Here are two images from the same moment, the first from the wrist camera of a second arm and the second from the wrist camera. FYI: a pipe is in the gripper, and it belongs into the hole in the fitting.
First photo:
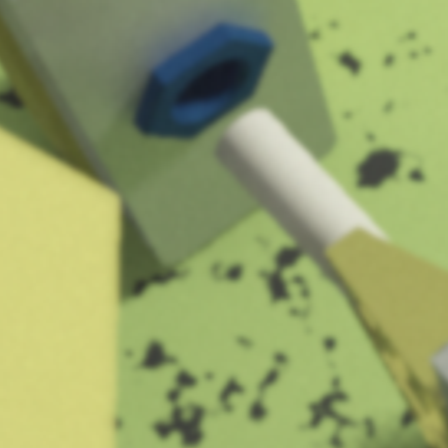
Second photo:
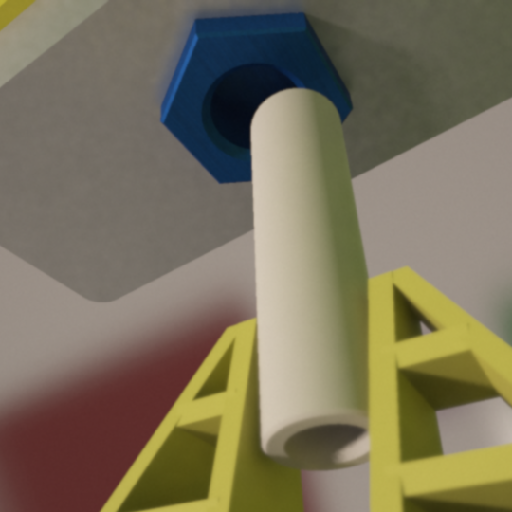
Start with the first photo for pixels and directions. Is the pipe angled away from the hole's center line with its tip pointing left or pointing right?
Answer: left

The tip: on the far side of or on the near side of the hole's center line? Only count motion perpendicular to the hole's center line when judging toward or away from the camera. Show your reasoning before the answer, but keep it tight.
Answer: The first photo: tip at (242, 135), hole at (211, 90)
The second photo: tip at (296, 131), hole at (257, 116)
Let g be the gap along the axis, d the offset away from the first photo's camera, and s the offset to the right in the first photo
s ≈ -0.7 mm
In the first photo it looks 9.7 mm out along the axis: 0.9 g + 0.44 d = 9.7
In the second photo it looks 5.1 mm across the axis (right is positive): 0.81 d - 0.59 s = 5.1
Solving: g = 7.9 mm, d = 5.8 mm
=> far side
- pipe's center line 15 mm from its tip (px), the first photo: (294, 191)
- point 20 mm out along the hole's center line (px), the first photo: (276, 170)
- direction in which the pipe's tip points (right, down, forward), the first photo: [-0.68, -0.67, 0.29]
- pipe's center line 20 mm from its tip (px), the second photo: (307, 233)
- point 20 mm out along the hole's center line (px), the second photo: (267, 213)
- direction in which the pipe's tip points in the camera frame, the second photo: [-0.06, -0.83, 0.55]
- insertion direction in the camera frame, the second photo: [-0.10, -0.86, 0.50]
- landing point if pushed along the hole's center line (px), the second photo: (291, 96)
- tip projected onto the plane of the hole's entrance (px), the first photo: (217, 104)
